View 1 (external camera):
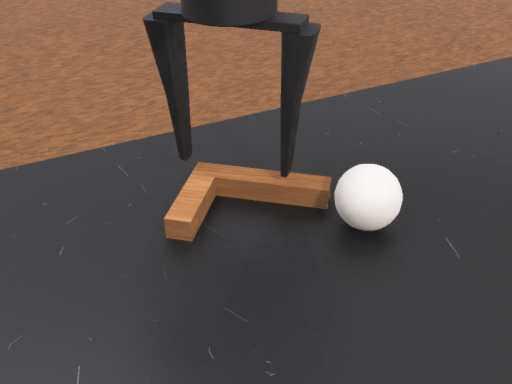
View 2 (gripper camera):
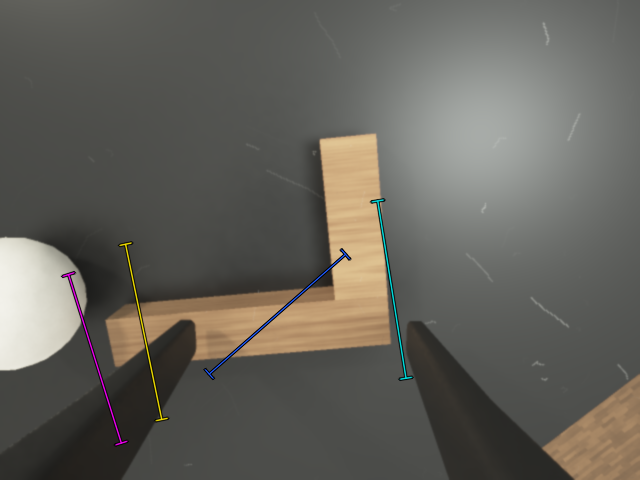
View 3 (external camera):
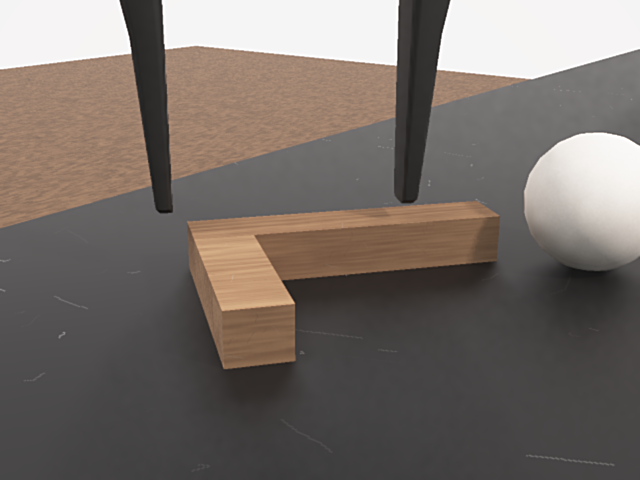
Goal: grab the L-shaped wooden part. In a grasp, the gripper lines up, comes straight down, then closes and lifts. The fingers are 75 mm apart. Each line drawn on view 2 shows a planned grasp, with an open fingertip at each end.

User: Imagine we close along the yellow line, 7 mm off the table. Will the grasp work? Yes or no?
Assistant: Yes
